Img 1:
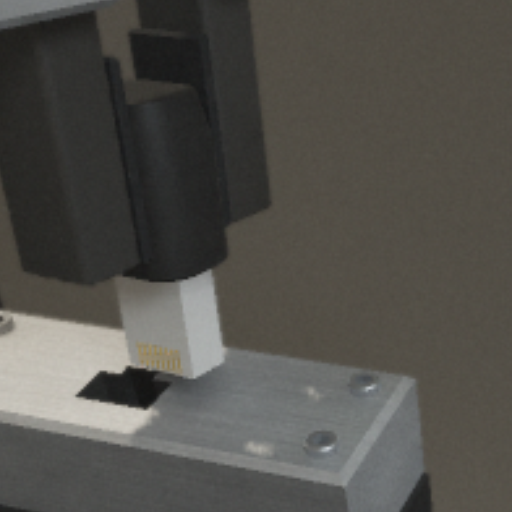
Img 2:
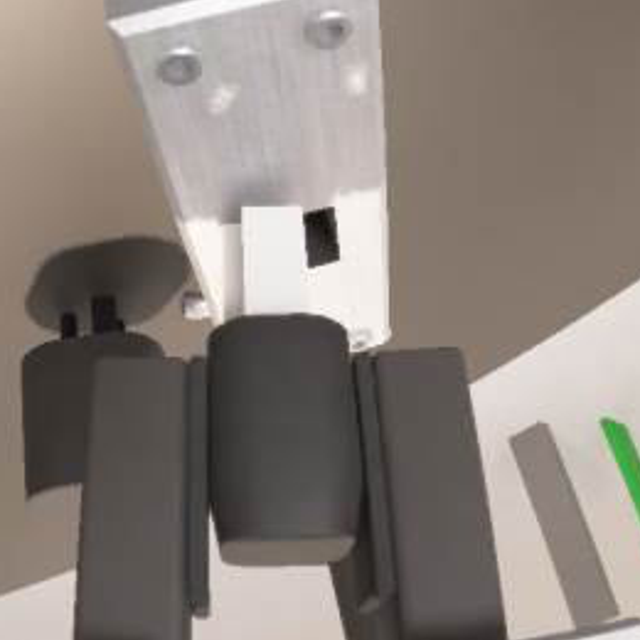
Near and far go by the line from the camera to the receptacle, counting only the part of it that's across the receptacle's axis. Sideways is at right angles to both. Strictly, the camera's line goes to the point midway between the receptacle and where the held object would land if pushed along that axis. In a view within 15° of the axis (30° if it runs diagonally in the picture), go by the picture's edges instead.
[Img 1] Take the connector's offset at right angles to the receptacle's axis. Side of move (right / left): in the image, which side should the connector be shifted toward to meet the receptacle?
Left
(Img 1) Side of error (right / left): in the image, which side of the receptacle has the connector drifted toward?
Right
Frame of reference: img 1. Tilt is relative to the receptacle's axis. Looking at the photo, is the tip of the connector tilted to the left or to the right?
To the left.
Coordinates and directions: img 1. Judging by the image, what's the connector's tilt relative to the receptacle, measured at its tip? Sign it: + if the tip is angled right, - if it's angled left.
-4.7°
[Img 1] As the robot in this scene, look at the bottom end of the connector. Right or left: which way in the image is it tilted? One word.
left
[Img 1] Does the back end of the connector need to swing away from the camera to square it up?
No
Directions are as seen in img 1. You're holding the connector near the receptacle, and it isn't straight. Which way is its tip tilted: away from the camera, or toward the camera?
toward
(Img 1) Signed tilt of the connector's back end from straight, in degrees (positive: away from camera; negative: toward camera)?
+7.9°
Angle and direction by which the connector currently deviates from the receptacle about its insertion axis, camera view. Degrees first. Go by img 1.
9.3° clockwise
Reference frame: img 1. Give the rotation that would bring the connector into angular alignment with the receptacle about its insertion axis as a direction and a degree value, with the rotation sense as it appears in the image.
anticlockwise 9.3 deg
